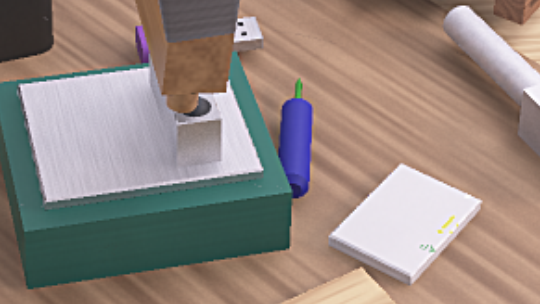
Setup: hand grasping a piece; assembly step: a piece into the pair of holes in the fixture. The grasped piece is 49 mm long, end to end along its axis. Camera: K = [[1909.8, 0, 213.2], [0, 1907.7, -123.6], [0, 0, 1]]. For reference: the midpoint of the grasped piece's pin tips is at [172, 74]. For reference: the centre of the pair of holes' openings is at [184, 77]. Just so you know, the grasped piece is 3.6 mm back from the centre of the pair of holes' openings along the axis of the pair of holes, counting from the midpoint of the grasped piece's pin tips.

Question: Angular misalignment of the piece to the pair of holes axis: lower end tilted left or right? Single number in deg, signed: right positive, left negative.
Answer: -6

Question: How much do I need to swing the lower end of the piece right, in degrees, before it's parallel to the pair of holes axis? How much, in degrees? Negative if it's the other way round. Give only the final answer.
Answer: 6

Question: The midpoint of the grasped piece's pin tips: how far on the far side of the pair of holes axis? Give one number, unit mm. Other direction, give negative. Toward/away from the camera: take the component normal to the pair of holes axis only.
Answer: -3

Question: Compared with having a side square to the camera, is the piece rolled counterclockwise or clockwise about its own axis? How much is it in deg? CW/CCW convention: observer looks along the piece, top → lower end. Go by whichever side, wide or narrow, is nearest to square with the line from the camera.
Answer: Counterclockwise, 15 degrees

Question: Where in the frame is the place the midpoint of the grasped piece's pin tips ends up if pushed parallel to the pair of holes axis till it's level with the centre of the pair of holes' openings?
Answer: [172, 84]

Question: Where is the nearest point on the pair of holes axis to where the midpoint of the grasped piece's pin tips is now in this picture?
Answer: [184, 67]
